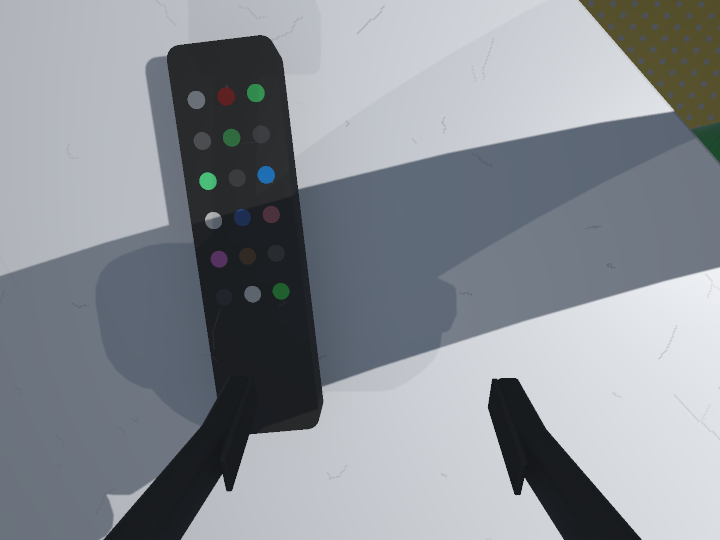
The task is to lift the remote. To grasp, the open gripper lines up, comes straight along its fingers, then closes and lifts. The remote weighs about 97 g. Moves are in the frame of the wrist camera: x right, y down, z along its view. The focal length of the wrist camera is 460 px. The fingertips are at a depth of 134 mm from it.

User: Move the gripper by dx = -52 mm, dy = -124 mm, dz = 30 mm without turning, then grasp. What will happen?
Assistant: The fingers miss it, and close on air.

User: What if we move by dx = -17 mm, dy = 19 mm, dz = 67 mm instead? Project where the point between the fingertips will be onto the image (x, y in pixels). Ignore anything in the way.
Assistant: (328, 395)

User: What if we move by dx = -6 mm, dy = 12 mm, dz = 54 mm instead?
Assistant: (354, 385)

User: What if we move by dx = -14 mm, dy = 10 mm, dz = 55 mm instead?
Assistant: (335, 380)

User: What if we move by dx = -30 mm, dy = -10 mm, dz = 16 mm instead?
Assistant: (280, 347)

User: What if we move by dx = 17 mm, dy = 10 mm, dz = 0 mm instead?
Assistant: (430, 426)

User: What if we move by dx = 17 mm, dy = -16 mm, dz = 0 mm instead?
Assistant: (429, 337)

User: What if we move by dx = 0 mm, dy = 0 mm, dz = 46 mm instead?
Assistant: (369, 360)
